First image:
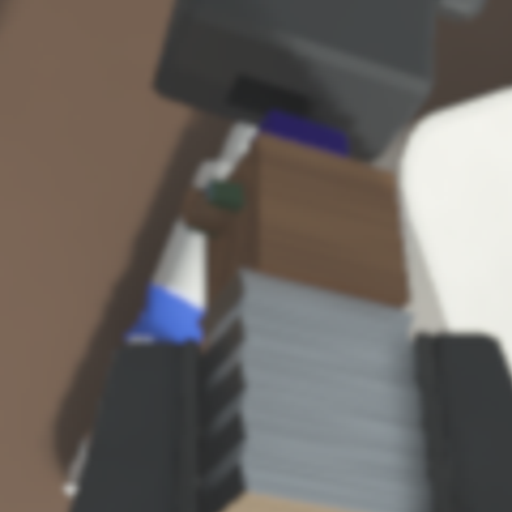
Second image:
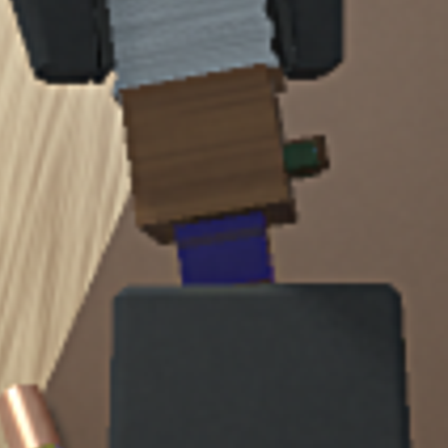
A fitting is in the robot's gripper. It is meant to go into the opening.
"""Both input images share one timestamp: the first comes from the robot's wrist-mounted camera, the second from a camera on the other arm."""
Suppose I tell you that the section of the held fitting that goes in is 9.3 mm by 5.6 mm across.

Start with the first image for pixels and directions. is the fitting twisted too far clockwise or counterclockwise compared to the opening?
clockwise
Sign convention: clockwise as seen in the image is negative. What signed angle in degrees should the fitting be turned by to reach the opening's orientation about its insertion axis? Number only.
7
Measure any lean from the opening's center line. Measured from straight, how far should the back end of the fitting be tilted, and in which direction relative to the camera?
3°, away from the camera
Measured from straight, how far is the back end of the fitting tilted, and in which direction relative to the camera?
3°, toward the camera
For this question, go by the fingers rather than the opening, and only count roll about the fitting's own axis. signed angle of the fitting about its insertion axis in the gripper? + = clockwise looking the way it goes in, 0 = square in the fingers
+28°
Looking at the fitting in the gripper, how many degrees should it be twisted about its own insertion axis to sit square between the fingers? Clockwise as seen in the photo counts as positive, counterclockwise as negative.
-28°
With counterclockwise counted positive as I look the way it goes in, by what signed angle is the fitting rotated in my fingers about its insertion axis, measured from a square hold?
-28°
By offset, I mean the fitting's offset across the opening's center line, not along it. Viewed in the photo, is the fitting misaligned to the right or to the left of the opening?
Right
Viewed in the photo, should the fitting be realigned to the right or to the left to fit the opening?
Left
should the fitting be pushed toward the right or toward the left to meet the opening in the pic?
toward the left
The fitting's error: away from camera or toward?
Away from the camera.
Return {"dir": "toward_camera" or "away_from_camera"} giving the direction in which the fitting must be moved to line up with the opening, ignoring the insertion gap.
{"dir": "toward_camera"}
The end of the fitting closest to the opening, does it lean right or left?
It leans left.
